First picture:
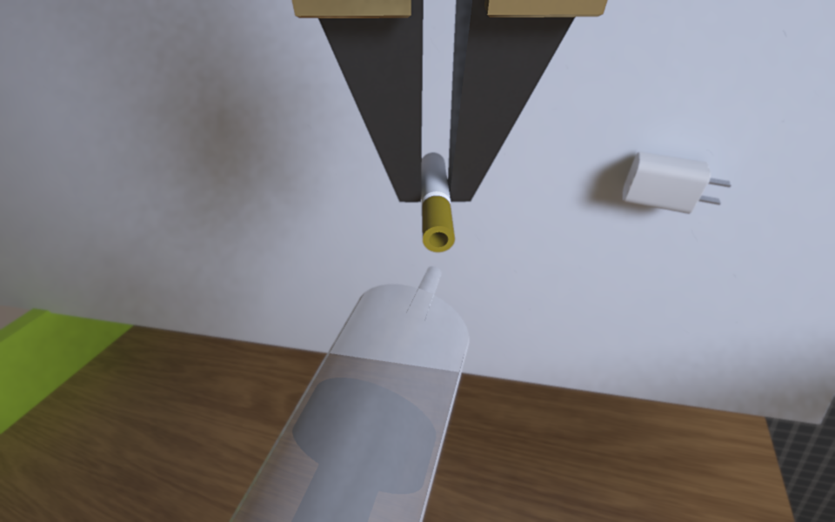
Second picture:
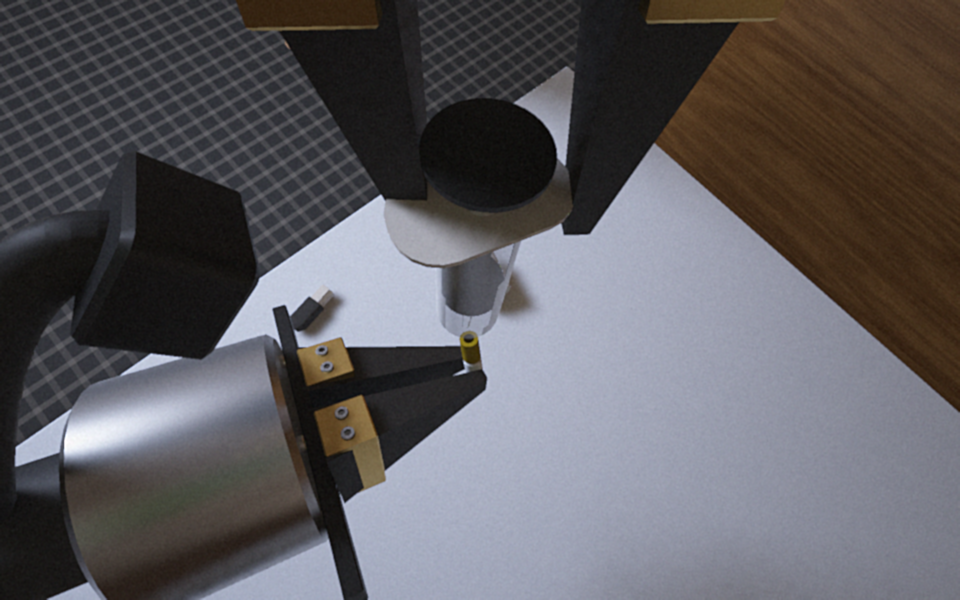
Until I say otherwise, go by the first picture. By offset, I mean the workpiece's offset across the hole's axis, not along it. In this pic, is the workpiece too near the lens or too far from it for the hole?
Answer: Too near
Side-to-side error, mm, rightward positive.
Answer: -1.4 mm
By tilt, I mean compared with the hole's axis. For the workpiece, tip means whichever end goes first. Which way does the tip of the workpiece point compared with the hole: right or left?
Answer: Right
